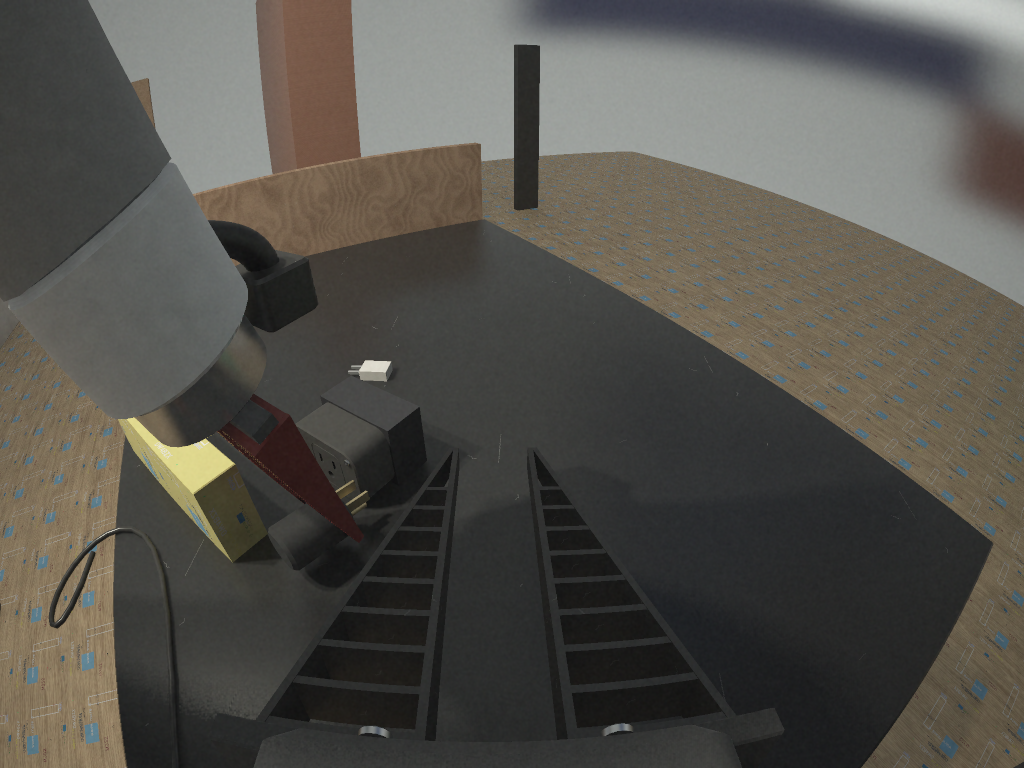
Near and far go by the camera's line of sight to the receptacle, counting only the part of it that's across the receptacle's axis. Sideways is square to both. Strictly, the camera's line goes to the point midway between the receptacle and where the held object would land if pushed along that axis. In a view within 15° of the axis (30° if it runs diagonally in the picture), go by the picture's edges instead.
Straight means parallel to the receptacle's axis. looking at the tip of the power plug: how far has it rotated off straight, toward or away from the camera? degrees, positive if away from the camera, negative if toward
-4°
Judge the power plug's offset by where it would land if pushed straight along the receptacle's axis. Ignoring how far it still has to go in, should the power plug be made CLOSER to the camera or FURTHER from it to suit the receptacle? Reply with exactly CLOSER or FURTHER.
FURTHER
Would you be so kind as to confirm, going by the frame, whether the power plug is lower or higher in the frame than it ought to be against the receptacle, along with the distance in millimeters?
Lower, 25.6 mm
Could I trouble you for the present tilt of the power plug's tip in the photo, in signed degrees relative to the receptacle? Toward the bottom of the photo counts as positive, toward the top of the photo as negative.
+6°
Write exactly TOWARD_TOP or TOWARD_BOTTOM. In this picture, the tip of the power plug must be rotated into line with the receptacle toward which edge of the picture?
TOWARD_TOP
